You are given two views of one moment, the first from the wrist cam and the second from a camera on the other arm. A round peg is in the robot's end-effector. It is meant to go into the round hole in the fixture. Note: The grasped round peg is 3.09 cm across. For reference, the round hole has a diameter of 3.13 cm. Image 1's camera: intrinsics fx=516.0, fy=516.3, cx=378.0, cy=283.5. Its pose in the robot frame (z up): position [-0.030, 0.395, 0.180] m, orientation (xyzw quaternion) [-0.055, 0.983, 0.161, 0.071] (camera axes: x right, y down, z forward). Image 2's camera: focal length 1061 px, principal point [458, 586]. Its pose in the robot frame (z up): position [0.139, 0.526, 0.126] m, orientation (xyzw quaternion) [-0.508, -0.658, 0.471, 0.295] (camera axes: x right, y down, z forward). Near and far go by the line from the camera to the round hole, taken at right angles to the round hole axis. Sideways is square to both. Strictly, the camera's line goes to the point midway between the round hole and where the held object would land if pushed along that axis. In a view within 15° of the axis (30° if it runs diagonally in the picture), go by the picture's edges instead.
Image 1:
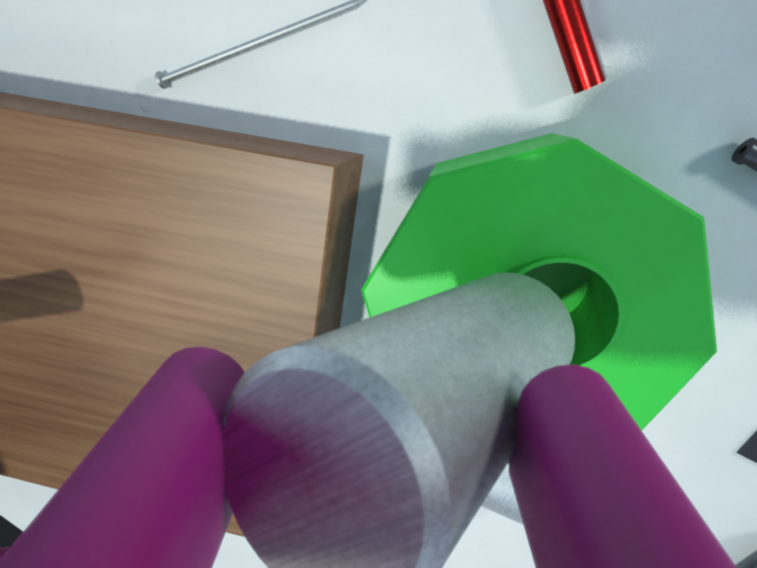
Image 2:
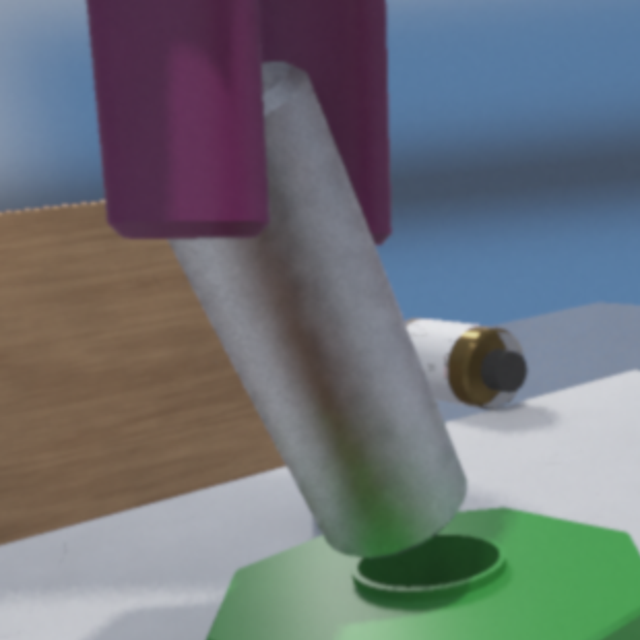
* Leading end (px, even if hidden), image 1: [510, 333]
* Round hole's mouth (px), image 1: [557, 317]
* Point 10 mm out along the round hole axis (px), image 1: [564, 332]
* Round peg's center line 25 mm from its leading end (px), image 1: [478, 358]
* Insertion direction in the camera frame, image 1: [0.16, -0.31, 0.94]
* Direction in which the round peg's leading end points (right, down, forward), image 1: [0.48, -0.12, 0.87]
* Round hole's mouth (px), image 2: [428, 559]
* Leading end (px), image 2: [397, 512]
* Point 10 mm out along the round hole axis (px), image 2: [423, 516]
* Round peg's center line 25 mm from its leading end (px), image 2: [350, 410]
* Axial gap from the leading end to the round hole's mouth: 16 mm
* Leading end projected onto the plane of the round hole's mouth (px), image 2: [406, 584]
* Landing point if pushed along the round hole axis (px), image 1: [505, 311]
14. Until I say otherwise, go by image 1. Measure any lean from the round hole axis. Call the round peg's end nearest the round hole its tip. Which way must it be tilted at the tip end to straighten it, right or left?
left
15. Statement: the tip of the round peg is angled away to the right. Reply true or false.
true
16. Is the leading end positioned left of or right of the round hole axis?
Left
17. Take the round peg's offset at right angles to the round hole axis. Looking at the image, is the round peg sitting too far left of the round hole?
Yes
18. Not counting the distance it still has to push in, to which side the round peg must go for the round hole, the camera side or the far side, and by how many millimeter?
To the far side, 6 mm.
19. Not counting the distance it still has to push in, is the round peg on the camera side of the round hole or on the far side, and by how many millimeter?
On the camera side, 6 mm.
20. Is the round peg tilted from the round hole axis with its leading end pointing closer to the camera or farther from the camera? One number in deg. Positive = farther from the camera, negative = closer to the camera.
16
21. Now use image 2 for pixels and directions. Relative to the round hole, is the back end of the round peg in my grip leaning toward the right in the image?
No
